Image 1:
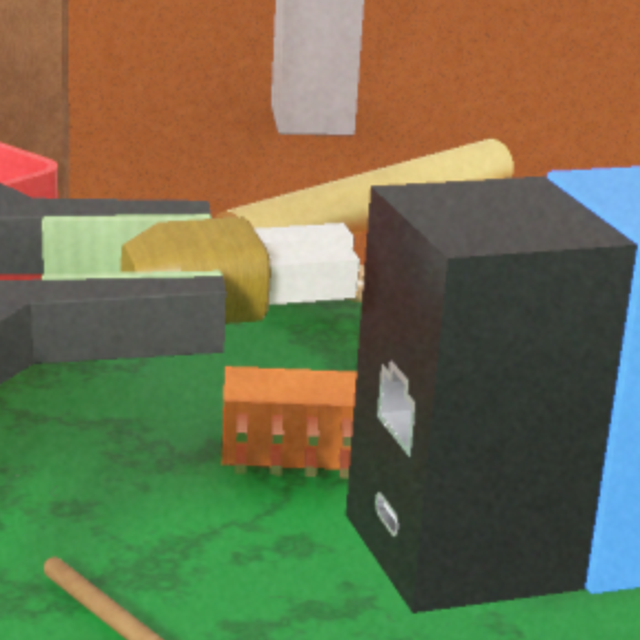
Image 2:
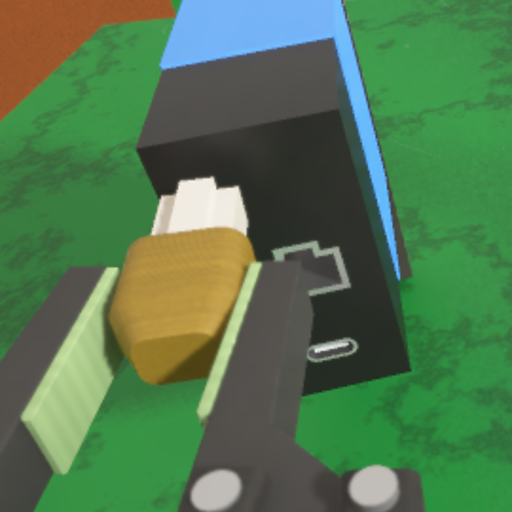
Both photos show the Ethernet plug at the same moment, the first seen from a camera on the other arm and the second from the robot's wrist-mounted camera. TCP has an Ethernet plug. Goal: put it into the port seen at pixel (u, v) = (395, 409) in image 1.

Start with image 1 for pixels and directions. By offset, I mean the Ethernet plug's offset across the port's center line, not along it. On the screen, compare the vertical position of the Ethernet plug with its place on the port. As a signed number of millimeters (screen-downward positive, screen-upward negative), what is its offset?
-24 mm

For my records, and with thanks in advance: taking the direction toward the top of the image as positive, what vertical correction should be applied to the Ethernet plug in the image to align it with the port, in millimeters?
-24 mm

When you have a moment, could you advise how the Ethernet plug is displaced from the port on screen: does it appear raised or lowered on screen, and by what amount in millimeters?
Raised, 24 mm

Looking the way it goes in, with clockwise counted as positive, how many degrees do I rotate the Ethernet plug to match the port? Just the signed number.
-5
